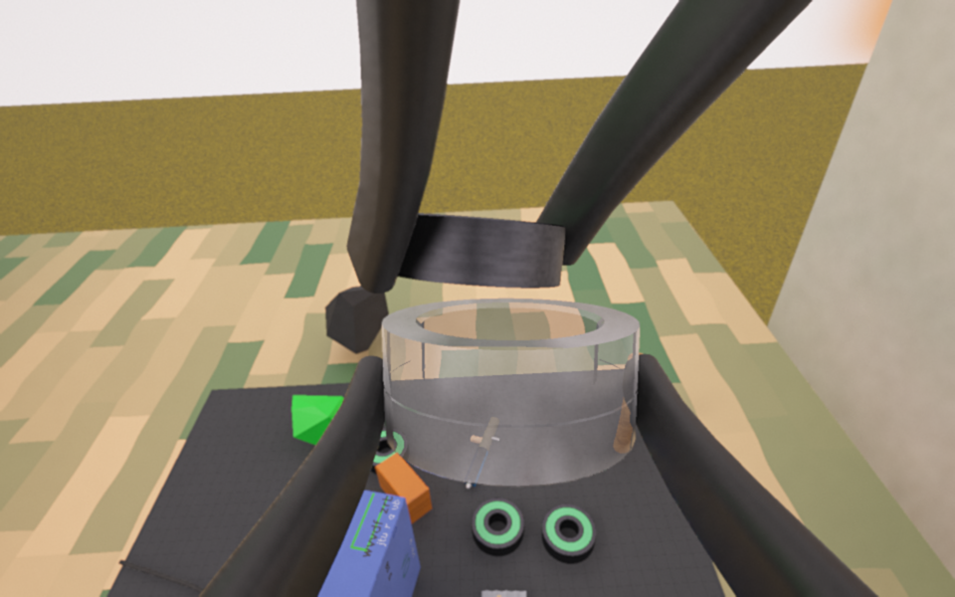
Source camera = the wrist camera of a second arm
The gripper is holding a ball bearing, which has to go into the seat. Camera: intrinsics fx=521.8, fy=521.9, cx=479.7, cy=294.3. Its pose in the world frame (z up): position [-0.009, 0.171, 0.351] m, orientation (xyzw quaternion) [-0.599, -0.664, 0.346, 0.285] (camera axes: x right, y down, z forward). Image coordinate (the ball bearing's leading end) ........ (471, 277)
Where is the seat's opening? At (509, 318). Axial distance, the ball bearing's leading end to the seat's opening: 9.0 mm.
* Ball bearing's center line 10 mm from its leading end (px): (475, 228)
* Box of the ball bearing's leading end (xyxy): [382, 268, 560, 288]
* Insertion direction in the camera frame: [0.00, 0.99, 0.15]
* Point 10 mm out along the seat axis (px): (509, 271)
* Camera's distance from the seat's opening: 11.1 cm
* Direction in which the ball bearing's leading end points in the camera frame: [-0.08, 0.99, 0.11]
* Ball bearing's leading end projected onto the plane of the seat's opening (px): (472, 320)
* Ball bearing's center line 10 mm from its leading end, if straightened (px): (471, 228)
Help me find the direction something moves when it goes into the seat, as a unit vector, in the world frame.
[0.47, 0.03, -0.88]
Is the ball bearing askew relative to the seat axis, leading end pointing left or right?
Left
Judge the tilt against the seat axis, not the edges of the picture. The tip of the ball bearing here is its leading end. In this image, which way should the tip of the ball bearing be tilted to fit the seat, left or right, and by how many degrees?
Right, 4.6 degrees
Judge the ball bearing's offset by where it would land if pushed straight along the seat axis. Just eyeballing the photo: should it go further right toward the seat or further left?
It should go further right.
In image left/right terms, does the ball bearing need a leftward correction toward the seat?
No
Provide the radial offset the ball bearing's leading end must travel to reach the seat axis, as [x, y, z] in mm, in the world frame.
[-2.6, 7.6, -1.1]
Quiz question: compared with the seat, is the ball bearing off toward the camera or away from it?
Toward it
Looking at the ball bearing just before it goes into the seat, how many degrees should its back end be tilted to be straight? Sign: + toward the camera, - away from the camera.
+2.4°
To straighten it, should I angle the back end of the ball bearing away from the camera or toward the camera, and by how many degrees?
Toward the camera, 2.4 degrees
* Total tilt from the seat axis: 5.2°
